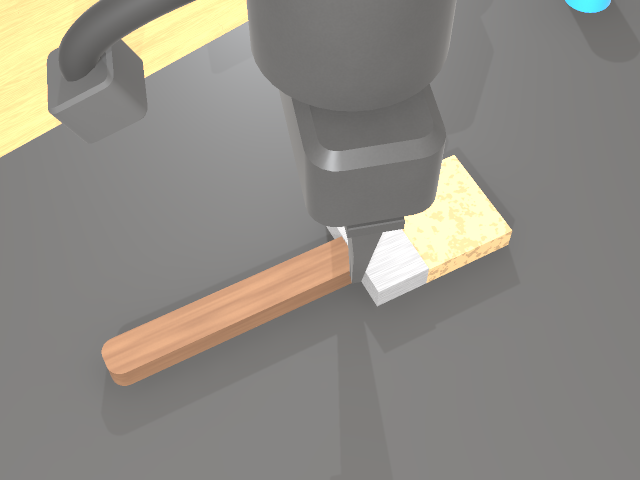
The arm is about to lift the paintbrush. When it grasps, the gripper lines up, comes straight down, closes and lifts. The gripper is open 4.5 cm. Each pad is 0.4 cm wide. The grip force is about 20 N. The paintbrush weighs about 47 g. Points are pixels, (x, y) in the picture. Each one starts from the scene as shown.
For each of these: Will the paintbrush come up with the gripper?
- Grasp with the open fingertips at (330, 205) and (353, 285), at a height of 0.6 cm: Yes.
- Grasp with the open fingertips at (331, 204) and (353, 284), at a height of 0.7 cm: Yes.
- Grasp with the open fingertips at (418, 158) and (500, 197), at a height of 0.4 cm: No.
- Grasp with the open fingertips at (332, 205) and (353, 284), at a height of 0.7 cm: Yes.
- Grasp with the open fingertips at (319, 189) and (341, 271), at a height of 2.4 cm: No.
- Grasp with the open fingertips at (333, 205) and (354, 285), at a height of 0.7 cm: Yes.
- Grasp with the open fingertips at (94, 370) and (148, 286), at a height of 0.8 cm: No.
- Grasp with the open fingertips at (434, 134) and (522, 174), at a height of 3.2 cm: No.
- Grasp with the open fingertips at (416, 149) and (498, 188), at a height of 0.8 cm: No.
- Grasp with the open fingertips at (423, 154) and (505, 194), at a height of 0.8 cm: No.
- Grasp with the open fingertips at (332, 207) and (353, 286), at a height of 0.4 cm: Yes.
